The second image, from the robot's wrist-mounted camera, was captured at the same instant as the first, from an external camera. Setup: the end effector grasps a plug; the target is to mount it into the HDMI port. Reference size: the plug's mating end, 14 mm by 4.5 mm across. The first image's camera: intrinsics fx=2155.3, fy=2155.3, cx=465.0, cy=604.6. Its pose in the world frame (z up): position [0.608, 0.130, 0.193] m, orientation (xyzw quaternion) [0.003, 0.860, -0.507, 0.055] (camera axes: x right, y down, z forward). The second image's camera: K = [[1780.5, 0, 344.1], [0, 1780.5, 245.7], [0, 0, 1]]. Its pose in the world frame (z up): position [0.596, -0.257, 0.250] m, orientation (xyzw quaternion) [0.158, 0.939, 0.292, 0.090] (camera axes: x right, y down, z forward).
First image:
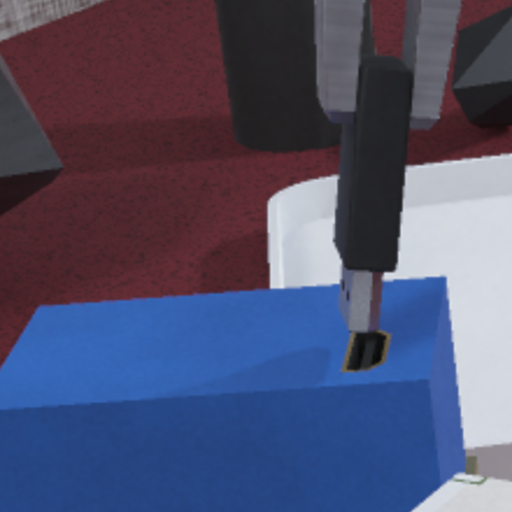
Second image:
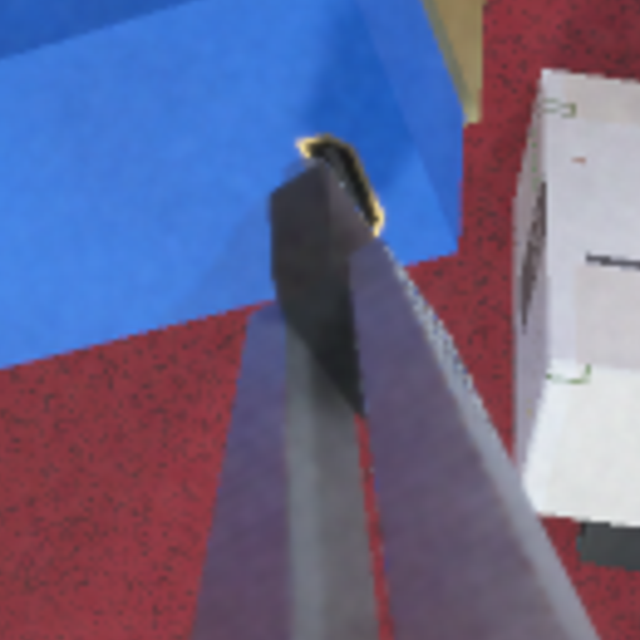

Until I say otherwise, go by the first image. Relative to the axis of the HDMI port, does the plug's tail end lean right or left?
right
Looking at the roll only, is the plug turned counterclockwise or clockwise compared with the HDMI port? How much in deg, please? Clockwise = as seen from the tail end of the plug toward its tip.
counterclockwise, 12°
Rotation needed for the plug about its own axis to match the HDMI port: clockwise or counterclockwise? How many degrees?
clockwise, 12°
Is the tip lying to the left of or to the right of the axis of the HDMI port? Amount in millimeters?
left, 0.7 mm
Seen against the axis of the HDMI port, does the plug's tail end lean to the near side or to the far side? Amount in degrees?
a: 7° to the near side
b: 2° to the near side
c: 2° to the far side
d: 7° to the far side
d
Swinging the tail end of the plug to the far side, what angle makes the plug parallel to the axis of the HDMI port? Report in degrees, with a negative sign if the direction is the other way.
-7
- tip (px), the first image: (358, 321)
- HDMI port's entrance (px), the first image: (367, 350)
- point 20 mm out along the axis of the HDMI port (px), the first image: (350, 215)
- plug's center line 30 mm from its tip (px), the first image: (376, 108)
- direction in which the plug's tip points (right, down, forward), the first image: [-0.10, 0.93, 0.35]
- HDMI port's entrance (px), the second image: (345, 189)
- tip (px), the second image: (333, 205)
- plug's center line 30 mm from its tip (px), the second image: (346, 320)
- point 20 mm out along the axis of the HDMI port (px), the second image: (330, 293)
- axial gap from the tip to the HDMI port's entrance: 4.1 mm
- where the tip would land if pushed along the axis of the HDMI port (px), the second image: (336, 185)
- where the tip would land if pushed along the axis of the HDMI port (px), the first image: (362, 348)
